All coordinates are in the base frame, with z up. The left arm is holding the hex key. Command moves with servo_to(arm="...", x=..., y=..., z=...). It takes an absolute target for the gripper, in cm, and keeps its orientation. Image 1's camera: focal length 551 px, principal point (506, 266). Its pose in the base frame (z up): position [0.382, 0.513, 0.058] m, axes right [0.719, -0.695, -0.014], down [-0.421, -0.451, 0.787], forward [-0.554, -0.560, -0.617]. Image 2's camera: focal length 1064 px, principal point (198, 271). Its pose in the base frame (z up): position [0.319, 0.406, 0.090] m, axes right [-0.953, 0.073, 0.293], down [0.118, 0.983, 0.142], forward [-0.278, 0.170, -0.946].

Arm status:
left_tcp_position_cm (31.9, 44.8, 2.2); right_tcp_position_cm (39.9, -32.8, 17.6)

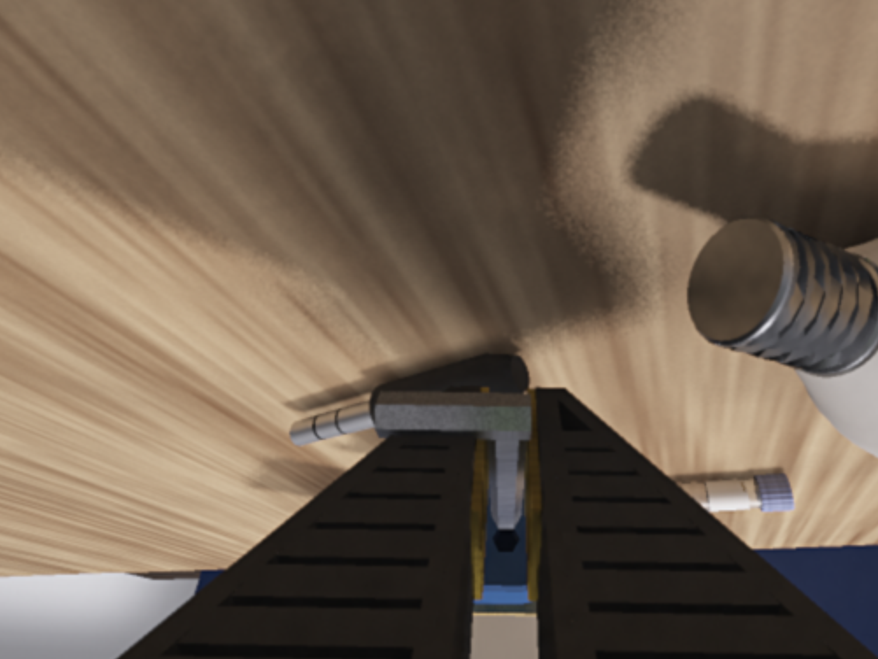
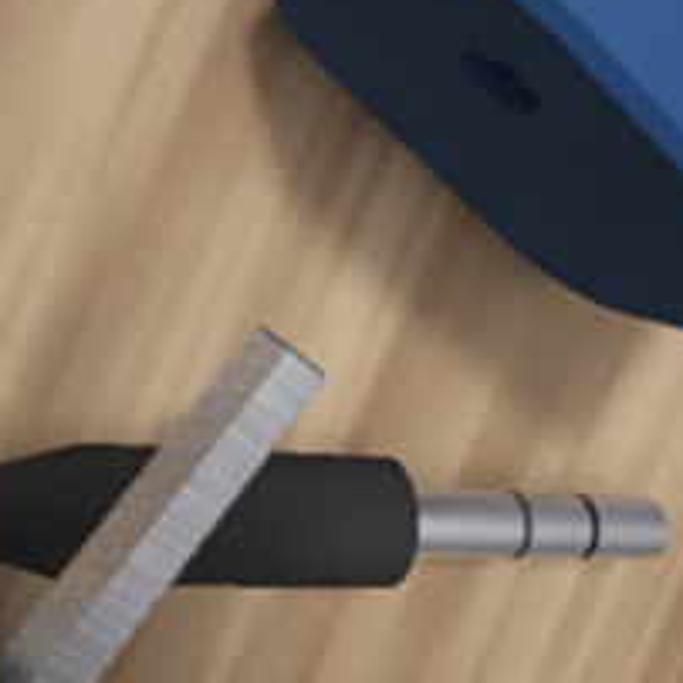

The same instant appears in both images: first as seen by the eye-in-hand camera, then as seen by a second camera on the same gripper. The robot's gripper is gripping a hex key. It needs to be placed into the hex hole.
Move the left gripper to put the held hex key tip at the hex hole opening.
servo_to(arm="left", x=30.3, y=43.2, z=2.2)
